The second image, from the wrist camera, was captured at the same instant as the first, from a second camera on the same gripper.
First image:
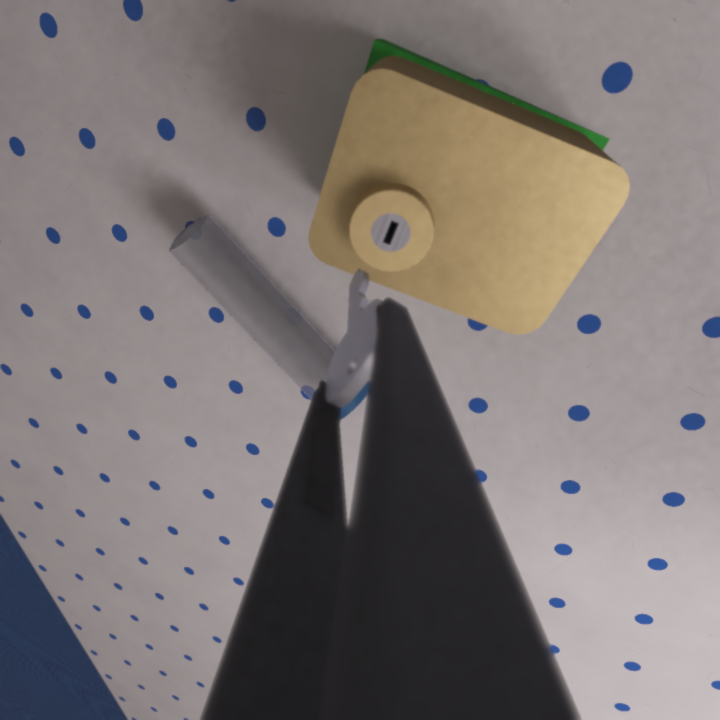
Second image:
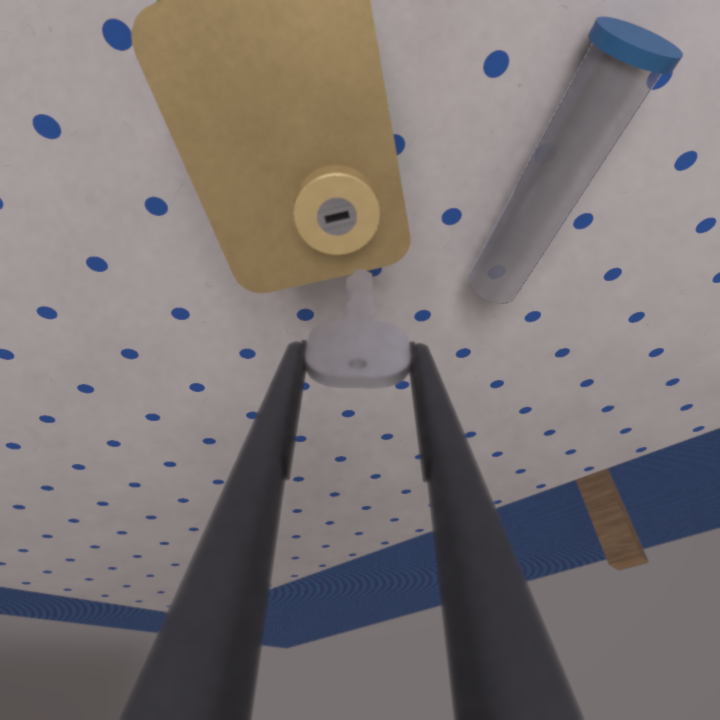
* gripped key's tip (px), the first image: (359, 272)
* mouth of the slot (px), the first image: (390, 232)
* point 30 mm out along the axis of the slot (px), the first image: (383, 269)
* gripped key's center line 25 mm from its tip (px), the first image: (358, 313)
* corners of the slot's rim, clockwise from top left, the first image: (391, 220), (399, 223), (390, 245), (382, 242)
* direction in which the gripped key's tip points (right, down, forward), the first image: [0.01, -0.57, 0.82]
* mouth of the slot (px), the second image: (337, 217)
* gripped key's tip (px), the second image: (359, 272)
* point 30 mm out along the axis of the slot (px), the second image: (339, 261)
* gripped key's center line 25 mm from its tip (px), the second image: (358, 313)
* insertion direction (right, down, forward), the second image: [-0.05, -0.65, 0.76]
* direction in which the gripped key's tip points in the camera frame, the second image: [0.01, -0.57, 0.82]
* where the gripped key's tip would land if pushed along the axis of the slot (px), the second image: (354, 230)
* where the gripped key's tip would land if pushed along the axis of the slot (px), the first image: (369, 238)

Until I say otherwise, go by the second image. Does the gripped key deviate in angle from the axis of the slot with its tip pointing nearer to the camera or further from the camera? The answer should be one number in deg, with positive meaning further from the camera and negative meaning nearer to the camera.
6

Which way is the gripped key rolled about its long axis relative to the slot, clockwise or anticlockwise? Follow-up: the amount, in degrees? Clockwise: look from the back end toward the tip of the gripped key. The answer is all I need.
13 degrees clockwise

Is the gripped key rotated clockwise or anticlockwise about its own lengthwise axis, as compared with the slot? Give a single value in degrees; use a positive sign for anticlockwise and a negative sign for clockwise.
-13

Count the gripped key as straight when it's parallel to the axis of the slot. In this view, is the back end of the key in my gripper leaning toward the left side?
Yes

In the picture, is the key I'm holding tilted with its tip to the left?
No

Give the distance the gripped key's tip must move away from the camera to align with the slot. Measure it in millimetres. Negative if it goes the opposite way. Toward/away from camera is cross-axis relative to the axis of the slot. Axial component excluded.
-5

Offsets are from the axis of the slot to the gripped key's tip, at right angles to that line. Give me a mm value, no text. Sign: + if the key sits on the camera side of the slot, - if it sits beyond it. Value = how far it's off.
-5
